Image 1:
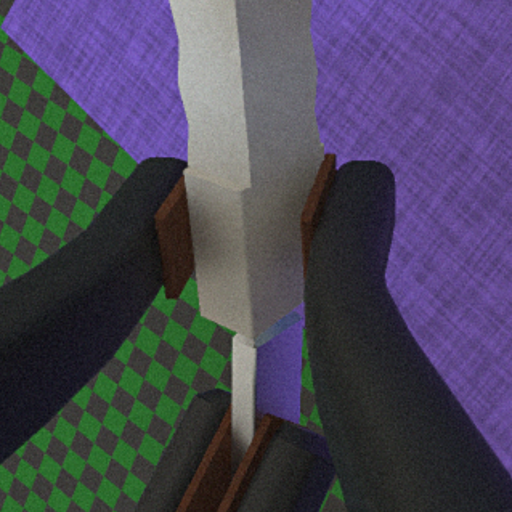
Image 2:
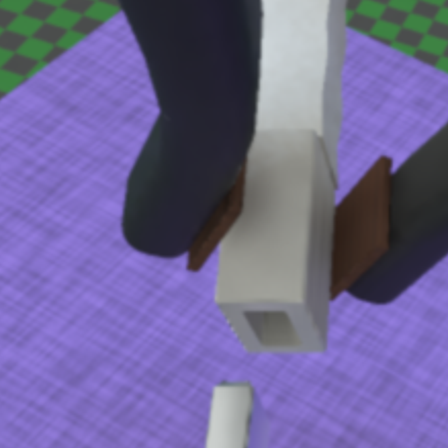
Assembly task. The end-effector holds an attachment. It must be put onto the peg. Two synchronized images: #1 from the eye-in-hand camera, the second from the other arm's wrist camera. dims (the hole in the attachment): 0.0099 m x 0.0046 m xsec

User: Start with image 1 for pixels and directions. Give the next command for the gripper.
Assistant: Swing the attachment's tail end 5° right and 5° away from the camera, pivoting on its leading end. Shift the attachment 5.0 mm away from the camera. Then push it straight on.
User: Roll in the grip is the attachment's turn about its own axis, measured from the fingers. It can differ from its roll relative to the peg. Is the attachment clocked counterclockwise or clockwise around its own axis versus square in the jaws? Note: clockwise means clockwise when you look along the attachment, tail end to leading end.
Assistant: Clockwise
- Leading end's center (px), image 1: (268, 298)
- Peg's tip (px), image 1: (268, 320)
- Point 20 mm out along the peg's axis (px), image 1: (271, 183)
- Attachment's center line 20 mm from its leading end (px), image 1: (256, 158)
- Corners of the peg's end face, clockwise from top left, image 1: (237, 330), (281, 304), (298, 311), (255, 338)
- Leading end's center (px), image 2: (273, 329)
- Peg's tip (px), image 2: (243, 397)
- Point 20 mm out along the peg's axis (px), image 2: (262, 242)
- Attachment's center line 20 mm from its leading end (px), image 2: (286, 165)
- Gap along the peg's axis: 6.2 mm
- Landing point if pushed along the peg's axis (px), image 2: (267, 381)
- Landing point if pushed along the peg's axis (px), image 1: (267, 341)
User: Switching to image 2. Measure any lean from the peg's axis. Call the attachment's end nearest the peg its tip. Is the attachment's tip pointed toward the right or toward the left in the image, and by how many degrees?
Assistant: Toward the right, 2°
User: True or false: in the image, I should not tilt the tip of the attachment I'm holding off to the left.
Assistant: False
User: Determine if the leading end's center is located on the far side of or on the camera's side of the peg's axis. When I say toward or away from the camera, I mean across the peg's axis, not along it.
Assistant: Camera's side
